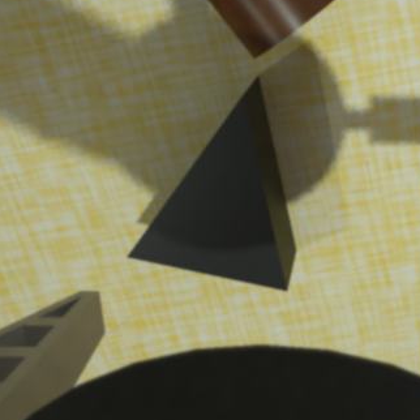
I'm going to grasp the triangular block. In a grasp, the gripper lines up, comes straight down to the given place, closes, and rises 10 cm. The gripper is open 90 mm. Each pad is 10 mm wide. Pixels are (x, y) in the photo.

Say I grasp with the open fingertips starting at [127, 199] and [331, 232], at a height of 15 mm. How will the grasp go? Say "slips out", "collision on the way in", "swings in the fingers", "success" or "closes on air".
success
